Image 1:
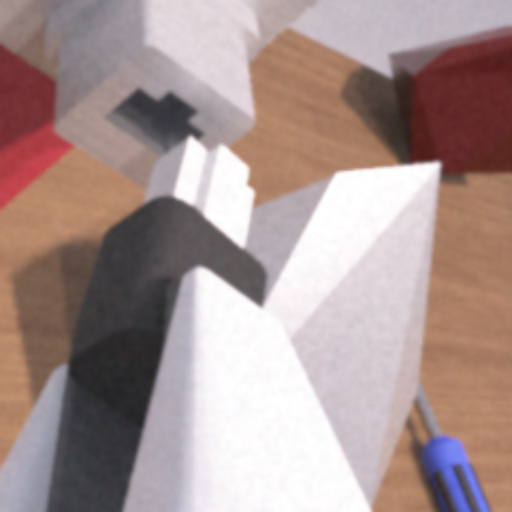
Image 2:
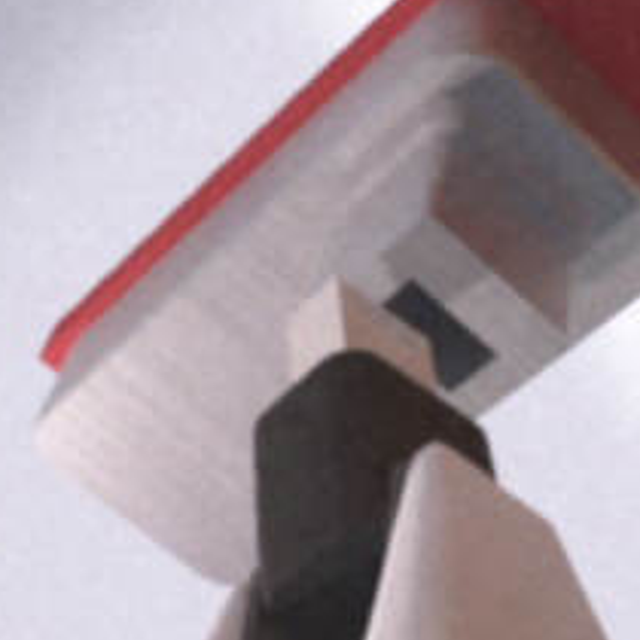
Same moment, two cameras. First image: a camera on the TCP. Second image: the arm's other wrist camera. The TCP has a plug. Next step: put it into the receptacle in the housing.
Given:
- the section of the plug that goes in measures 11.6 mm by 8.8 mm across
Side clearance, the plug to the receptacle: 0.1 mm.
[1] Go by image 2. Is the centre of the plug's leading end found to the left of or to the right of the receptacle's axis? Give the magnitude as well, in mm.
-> 6.9 mm left
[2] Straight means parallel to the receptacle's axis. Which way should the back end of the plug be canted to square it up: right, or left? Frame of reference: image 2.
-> It should be canted left.
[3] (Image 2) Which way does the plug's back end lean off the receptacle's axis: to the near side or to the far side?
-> Far side
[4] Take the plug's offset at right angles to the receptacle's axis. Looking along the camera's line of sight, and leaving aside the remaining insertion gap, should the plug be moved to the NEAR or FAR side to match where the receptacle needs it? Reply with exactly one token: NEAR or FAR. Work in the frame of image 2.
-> FAR
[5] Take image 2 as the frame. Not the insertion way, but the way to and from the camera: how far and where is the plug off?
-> 3.0 mm too close to the camera
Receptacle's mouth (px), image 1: [154, 126]
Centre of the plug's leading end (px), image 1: [204, 175]
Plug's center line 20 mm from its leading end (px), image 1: [178, 285]
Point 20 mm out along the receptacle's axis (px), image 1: [158, 238]
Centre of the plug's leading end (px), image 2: [358, 328]
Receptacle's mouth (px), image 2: [431, 337]
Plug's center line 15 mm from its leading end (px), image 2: [371, 435]
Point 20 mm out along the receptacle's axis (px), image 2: [409, 467]
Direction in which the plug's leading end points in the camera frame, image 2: [-0.09, -0.64, 0.77]
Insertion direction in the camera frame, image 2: [0.11, -0.59, 0.80]
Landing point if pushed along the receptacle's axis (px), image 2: [366, 297]
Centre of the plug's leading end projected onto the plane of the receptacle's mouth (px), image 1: [202, 147]
